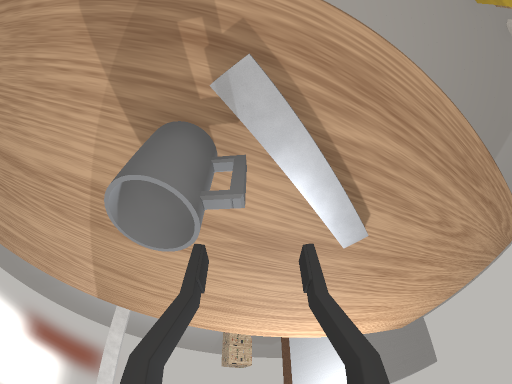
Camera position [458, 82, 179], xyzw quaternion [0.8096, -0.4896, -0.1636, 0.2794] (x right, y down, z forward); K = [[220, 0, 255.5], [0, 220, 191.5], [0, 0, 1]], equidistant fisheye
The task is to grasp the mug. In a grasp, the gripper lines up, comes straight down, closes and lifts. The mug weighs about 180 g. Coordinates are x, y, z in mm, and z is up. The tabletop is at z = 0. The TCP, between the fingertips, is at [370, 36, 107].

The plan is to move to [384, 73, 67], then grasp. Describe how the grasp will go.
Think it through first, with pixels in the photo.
Open fingertips: [170, 170] and [253, 169]
Their height above the table: 67 mm
Way in: a finger hits the mug at [157, 184].
Answer: A finger hits the mug on the way in.
